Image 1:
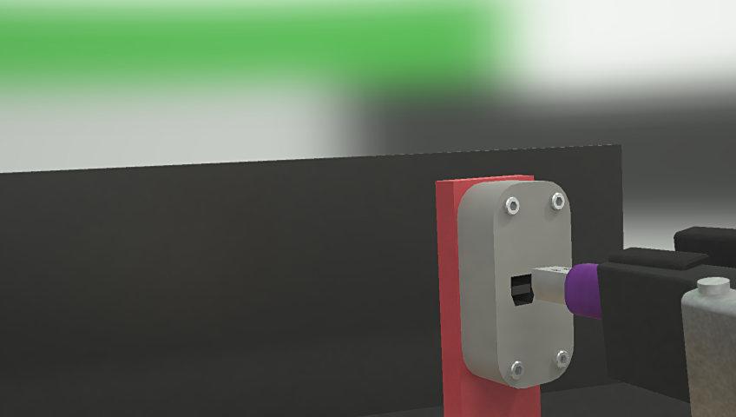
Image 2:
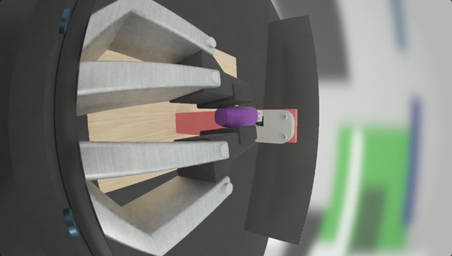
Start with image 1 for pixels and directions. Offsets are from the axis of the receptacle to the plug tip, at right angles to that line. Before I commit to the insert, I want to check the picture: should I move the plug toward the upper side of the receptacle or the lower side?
Move it toward the lower side in the picture.
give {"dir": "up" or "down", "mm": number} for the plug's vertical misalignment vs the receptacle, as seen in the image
{"dir": "up", "mm": 2.5}
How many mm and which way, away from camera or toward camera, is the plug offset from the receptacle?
5.5 mm toward the camera.
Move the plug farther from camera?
Yes
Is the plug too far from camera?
No
